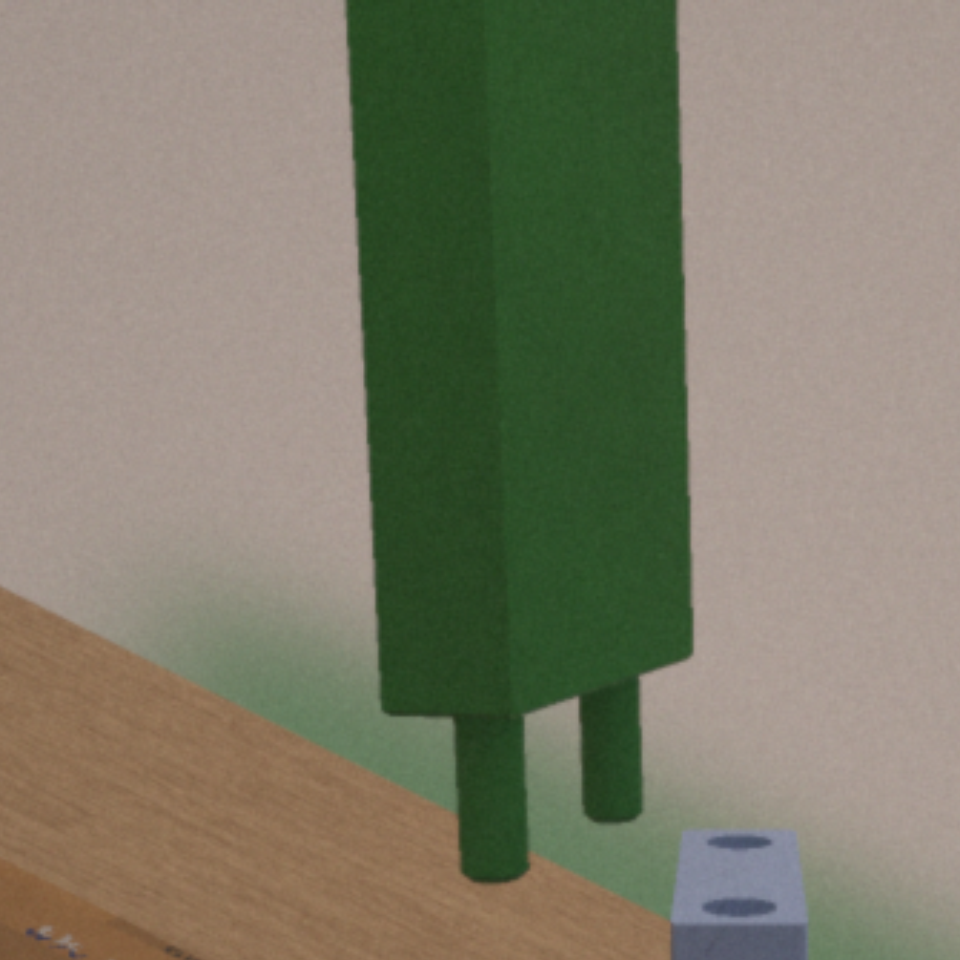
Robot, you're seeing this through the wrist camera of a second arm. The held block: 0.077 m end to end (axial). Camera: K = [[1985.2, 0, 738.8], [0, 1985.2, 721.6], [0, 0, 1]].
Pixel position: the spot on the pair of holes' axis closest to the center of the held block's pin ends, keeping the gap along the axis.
[739, 857]

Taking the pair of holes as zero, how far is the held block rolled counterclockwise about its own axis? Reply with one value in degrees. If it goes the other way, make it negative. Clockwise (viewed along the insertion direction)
-20

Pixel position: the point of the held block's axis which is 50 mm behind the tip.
[532, 138]

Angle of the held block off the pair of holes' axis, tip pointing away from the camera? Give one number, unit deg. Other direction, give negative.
0

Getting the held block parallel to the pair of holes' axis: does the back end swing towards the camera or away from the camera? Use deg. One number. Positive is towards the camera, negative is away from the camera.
0

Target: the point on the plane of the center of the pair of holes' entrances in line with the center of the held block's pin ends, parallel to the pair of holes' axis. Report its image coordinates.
[558, 861]

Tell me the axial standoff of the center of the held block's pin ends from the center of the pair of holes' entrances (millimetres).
1.1 mm

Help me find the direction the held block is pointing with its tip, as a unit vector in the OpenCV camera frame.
[0.02, 0.99, 0.15]

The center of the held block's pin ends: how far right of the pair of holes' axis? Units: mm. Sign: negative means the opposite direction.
-13.0

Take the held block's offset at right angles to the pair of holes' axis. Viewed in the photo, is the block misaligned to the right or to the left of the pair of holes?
Left

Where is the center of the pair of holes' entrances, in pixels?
[739, 872]

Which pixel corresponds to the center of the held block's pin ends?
[558, 846]

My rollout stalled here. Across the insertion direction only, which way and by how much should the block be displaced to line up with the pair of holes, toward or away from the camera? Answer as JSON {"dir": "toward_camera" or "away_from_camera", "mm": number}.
{"dir": "toward_camera", "mm": 4.1}

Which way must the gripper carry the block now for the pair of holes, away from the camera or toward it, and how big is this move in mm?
Toward the camera, 4.1 mm.
